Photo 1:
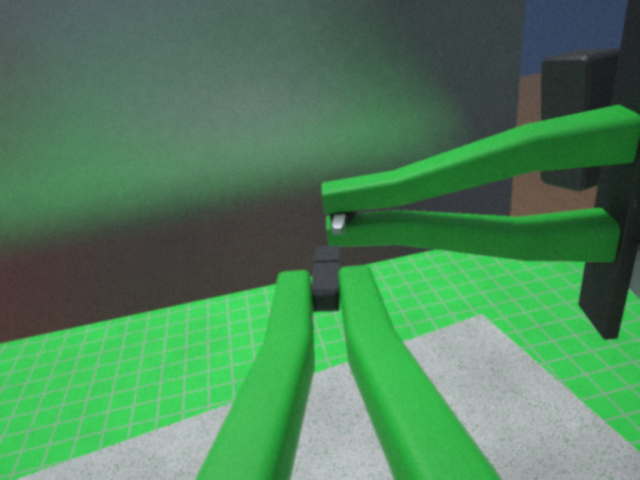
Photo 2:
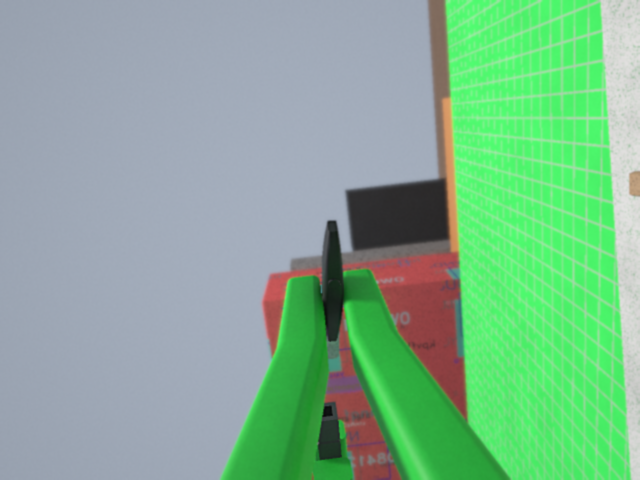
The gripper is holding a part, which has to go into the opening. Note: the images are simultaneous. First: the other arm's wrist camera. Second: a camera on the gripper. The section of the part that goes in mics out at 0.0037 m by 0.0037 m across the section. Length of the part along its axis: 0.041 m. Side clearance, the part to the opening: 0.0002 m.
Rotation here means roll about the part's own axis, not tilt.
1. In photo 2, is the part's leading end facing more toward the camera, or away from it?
away
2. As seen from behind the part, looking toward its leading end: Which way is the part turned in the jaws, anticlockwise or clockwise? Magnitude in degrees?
anticlockwise, 1°
